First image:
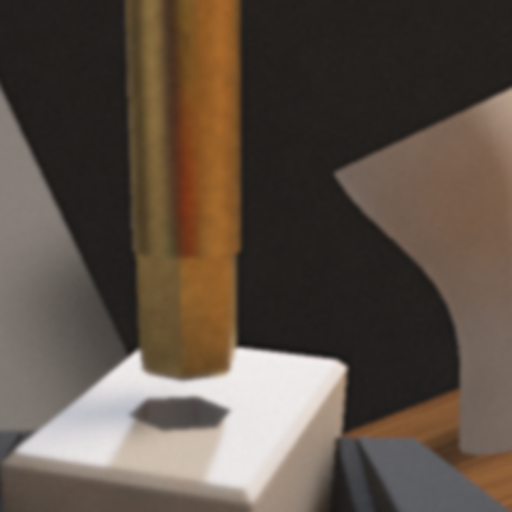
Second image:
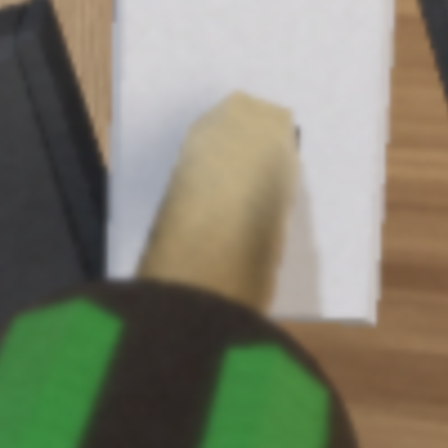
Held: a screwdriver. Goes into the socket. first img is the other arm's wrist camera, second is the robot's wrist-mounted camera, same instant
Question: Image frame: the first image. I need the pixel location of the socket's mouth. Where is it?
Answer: (180, 412)

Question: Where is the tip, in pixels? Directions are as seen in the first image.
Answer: (188, 370)

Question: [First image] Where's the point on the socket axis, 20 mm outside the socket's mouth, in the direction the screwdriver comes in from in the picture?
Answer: (184, 166)

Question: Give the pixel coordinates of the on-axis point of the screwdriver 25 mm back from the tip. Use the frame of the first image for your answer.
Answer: (183, 49)

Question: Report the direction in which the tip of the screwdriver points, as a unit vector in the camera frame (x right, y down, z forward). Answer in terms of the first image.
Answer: [0.01, 0.93, 0.36]

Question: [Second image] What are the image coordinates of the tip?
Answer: (246, 144)

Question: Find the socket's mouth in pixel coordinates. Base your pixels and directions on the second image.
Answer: (246, 154)

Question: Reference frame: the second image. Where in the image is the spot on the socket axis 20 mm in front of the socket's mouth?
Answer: (238, 253)

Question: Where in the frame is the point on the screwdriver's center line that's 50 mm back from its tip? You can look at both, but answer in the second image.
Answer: (175, 381)

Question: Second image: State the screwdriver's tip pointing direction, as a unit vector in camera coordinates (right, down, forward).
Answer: [0.18, -0.28, 0.94]

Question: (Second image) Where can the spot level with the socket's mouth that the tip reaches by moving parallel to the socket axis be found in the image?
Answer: (247, 130)

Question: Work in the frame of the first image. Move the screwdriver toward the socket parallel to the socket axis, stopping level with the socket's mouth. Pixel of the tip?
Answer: (188, 405)

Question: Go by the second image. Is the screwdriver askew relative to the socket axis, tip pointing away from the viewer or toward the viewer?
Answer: away

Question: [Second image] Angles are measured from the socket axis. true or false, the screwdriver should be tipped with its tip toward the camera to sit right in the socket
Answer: true

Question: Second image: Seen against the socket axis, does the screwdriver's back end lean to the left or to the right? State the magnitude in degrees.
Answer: left, 3°

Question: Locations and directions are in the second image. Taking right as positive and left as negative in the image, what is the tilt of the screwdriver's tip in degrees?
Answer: 3°

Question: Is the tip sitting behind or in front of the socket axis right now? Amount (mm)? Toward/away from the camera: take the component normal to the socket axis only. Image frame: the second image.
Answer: in front, 1.8 mm

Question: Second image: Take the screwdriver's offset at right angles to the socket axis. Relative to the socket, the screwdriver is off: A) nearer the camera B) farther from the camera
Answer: A

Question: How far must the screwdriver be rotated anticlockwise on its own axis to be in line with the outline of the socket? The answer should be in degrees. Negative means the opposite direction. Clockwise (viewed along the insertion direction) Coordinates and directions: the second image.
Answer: -12

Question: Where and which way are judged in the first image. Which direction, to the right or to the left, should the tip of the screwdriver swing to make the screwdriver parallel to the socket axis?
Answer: left
